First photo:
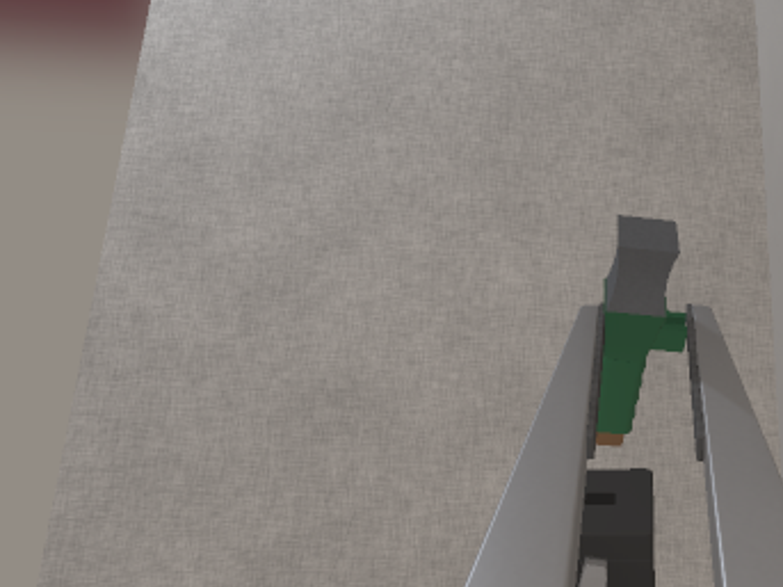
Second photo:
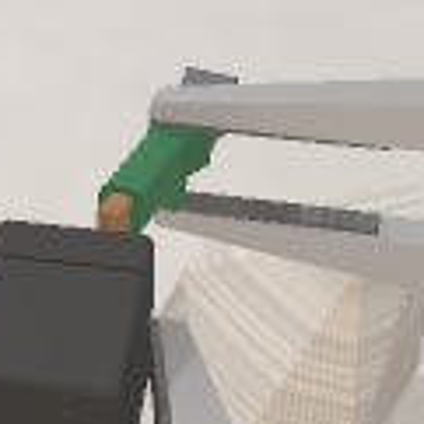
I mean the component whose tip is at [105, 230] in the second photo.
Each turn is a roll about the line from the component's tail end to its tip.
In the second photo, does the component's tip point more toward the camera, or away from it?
Toward
